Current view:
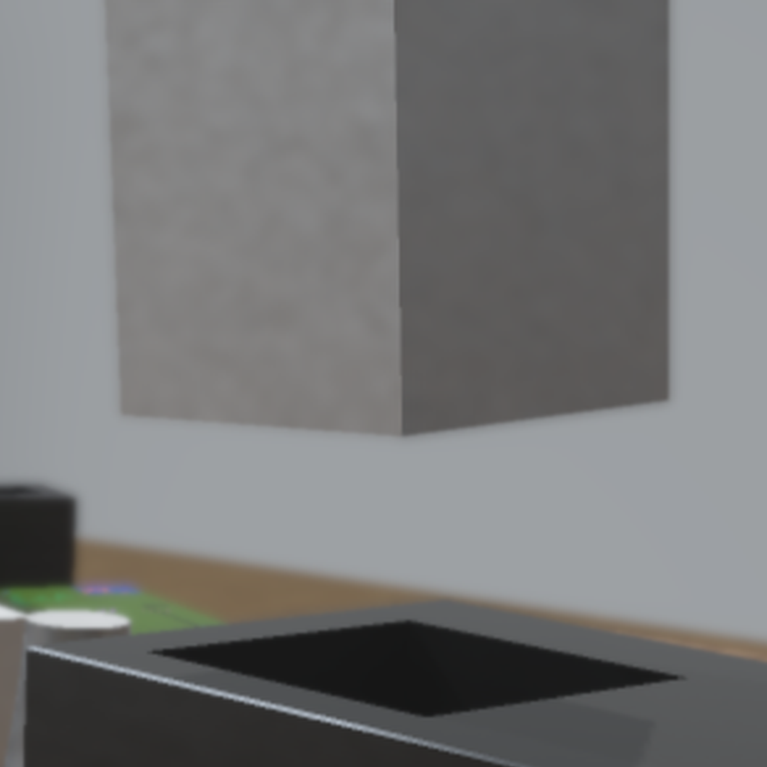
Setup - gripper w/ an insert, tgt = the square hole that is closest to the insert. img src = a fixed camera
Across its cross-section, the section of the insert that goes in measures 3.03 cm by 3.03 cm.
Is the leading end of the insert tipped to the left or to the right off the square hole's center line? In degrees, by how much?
right, 4 deg

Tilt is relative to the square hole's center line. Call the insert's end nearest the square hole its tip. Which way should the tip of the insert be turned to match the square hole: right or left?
Left

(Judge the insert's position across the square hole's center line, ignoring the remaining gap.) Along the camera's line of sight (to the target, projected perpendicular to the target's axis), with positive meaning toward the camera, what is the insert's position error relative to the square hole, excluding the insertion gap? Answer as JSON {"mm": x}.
{"mm": 3}

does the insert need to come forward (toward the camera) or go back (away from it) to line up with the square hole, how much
back, 3 mm

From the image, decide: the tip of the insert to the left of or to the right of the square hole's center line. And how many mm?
left, 3 mm

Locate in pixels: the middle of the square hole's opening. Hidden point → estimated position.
(416, 664)

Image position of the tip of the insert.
(394, 408)

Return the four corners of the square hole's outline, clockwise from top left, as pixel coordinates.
(144, 651), (408, 620), (688, 677), (426, 717)

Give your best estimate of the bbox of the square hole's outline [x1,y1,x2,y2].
[144, 620, 688, 717]

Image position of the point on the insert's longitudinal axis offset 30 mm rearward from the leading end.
(387, 11)

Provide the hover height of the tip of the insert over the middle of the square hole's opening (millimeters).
21 mm

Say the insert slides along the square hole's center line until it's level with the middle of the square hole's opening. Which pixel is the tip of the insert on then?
(380, 669)

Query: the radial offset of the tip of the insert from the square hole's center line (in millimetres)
4 mm
